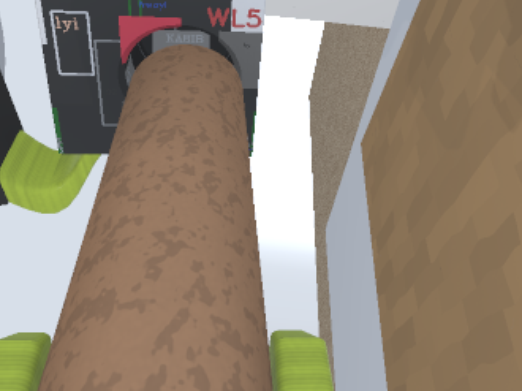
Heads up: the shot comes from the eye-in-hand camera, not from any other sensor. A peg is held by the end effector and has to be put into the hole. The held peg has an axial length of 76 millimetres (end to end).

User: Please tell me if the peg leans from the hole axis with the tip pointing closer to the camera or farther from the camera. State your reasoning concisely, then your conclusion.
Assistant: Tip at [186, 90]
50 mm back along its center line: [169, 271]
If it were straight, that would be at [163, 288]
The difference has a component of 16.6 px closer to the camera
At about 4.18 px/mm, that's 16.6 / 4.18 = 4.0 mm
Its rear end leans asin(4.0 / 50) = 5° that way, so its tip points farther from the camera
Answer: Farther

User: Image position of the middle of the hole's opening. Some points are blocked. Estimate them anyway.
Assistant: [180, 78]

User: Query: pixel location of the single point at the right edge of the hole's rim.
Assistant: [234, 84]

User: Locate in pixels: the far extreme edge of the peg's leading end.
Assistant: [181, 128]

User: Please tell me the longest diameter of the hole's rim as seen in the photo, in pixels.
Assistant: 111

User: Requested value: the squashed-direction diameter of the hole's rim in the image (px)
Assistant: 90

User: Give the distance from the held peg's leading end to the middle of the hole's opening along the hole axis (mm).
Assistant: 2.7

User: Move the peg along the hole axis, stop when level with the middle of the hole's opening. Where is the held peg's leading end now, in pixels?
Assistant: [187, 83]
